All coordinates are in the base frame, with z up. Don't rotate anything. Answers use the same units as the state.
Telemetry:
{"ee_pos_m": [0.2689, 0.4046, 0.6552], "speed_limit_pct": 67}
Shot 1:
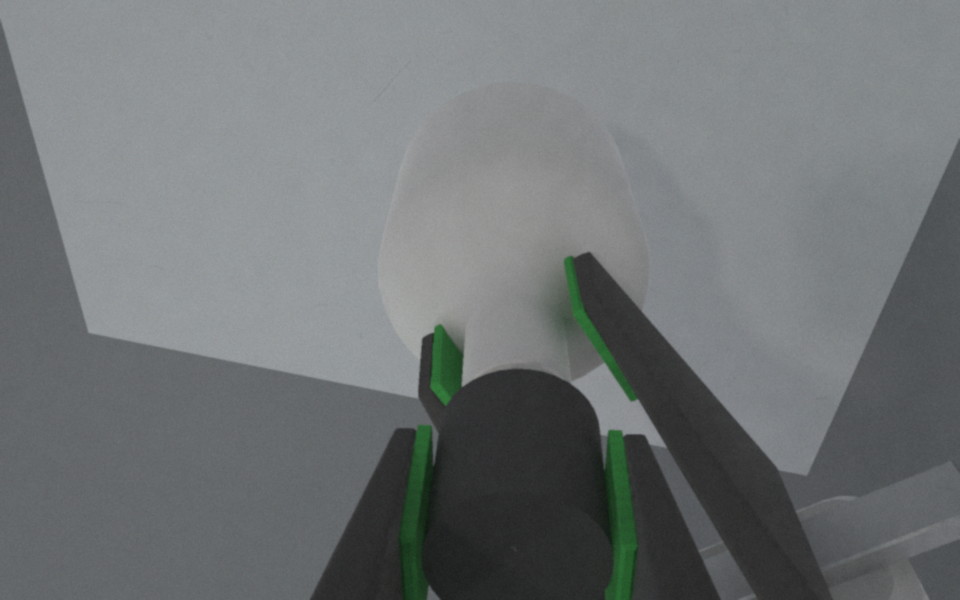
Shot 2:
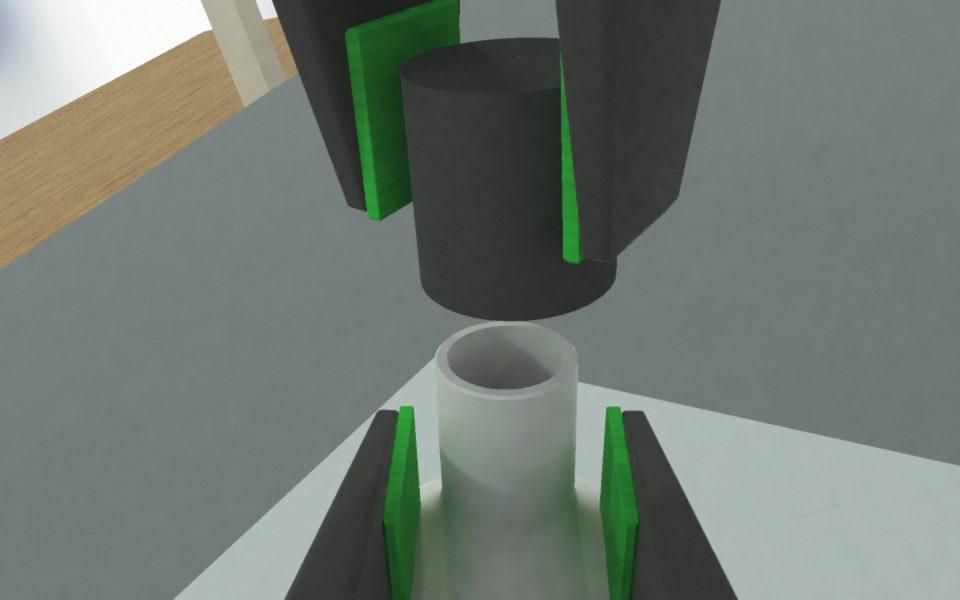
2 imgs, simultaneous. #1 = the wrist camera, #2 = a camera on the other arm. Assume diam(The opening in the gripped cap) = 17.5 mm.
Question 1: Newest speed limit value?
67%
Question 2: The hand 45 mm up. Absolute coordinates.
[0.2689, 0.4046, 0.7002]
